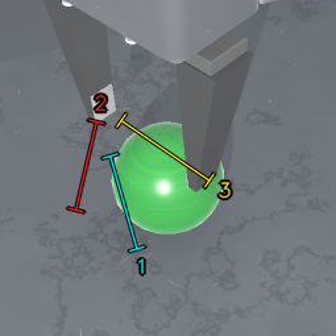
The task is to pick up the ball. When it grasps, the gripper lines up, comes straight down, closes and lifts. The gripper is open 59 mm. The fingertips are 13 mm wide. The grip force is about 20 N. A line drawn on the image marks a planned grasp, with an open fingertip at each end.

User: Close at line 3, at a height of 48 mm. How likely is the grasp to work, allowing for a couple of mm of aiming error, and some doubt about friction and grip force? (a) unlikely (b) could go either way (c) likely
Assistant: a
